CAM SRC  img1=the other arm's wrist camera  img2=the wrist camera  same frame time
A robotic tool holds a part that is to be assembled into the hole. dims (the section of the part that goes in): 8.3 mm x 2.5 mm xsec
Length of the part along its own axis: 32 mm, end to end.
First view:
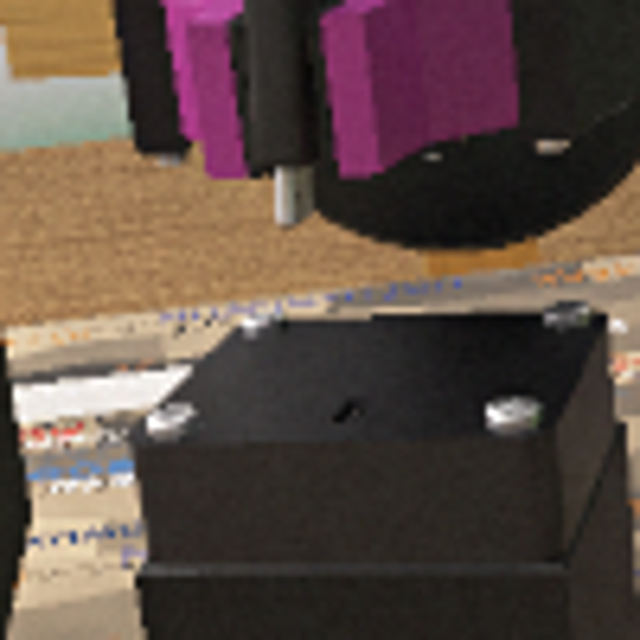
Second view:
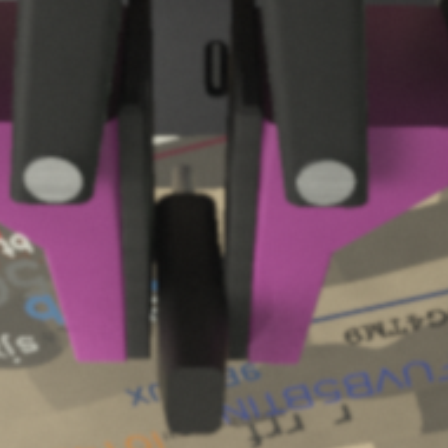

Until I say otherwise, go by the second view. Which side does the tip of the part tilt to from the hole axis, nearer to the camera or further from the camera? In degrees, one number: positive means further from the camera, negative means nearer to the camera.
4

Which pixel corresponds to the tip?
(183, 193)

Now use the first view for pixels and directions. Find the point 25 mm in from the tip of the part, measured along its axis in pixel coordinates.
(282, 6)

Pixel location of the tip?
(295, 220)

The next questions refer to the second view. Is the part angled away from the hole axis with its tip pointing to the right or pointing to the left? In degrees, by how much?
left, 3°

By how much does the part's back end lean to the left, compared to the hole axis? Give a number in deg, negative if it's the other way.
-3

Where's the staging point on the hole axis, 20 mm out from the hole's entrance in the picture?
(218, 168)

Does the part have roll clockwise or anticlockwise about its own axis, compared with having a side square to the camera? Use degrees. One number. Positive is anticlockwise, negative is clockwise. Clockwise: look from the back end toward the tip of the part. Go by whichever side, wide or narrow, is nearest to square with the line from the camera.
-3

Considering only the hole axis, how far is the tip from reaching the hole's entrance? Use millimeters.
24.4 mm

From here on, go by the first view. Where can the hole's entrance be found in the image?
(351, 410)

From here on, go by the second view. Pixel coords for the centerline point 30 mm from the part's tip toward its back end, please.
(194, 387)

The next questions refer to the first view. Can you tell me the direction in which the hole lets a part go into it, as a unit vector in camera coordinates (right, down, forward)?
[0.10, 0.92, 0.38]

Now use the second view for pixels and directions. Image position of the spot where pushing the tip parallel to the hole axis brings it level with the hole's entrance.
(185, 69)

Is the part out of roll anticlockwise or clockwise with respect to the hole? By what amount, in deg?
clockwise, 2°

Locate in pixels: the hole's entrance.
(216, 69)

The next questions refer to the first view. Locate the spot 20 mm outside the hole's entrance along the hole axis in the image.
(331, 254)

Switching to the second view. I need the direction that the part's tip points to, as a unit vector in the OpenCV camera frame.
[-0.05, -0.62, 0.79]

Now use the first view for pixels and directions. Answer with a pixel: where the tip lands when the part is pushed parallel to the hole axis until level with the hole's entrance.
(320, 411)
